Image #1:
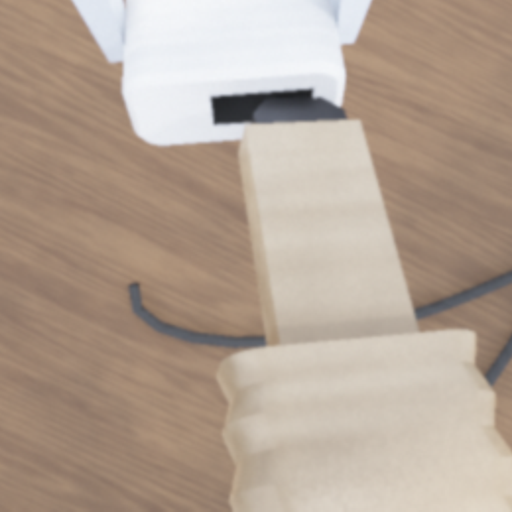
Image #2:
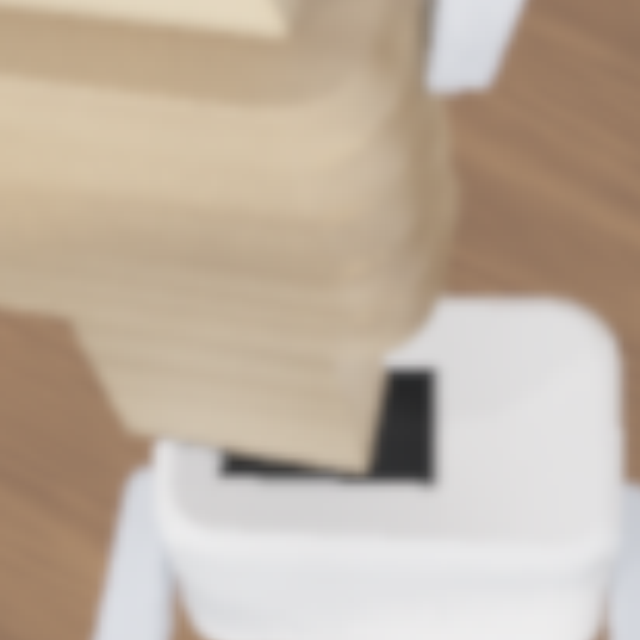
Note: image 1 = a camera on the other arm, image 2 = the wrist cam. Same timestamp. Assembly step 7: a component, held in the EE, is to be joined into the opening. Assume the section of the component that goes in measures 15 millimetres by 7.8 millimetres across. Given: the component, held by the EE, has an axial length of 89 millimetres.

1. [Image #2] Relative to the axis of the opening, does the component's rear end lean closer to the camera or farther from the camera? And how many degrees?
Closer, 1°
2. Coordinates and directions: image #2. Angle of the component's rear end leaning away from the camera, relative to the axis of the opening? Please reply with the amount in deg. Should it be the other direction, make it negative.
-1
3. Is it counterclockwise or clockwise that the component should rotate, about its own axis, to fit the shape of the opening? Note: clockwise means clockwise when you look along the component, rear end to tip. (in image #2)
Counterclockwise
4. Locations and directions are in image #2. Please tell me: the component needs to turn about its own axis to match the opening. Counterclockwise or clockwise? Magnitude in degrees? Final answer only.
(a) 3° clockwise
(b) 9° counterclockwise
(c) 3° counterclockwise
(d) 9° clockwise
b
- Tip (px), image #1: x=291, y=106
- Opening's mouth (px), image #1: x=262, y=107
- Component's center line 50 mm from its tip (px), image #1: x=363, y=443
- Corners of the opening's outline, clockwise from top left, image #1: x=209, y=95, x=314, y=87, x=311, y=118, x=213, y=125
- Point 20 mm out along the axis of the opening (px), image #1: x=273, y=220
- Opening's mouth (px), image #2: x=329, y=422
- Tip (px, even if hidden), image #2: x=266, y=424
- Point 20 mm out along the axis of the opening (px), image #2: x=317, y=319
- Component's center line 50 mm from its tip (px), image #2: x=160, y=141
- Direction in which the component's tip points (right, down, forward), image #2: [0.20, 0.49, 0.85]
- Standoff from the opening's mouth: 0.5 mm
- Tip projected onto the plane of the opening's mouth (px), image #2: x=267, y=426
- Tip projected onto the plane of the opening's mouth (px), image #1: x=291, y=103
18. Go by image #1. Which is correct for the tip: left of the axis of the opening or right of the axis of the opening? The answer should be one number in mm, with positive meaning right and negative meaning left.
4.9
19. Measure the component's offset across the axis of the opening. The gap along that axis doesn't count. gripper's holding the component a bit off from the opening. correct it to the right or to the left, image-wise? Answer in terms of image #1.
to the left
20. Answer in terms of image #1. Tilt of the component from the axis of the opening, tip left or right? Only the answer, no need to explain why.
Left
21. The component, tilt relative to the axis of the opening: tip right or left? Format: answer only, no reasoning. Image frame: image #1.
Left
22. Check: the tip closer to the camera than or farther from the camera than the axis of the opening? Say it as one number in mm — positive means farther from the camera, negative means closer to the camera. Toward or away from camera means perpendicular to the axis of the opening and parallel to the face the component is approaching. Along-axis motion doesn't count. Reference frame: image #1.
-0.2
